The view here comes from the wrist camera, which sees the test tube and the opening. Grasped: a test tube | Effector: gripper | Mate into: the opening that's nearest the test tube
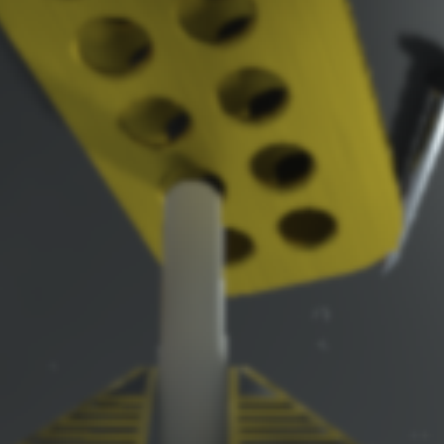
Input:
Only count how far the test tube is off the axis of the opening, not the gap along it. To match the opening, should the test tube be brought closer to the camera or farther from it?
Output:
Farther

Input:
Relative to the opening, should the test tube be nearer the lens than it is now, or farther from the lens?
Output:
Farther
